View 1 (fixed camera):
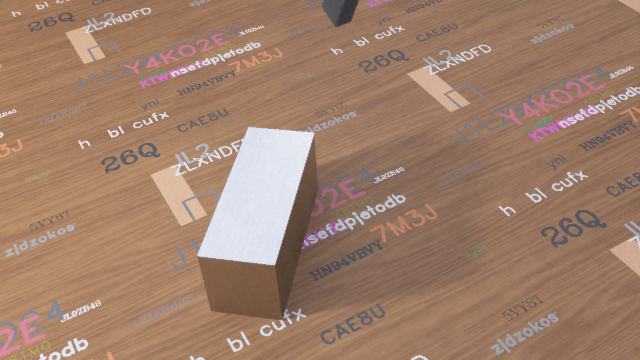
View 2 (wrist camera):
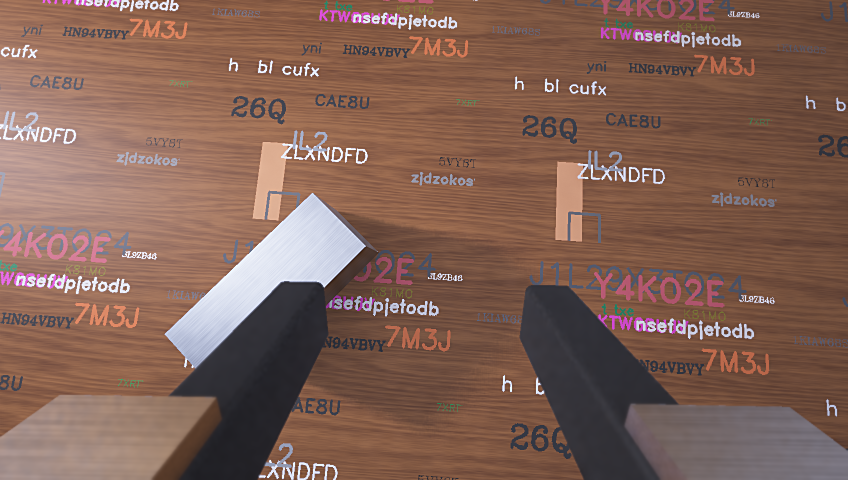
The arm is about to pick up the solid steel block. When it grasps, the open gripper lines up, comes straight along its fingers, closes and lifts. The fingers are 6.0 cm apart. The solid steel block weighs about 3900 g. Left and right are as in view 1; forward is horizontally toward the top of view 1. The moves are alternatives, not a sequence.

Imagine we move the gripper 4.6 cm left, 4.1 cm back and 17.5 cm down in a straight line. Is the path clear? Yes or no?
No

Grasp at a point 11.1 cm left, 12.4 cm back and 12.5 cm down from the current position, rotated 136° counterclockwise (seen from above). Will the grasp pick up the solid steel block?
No.
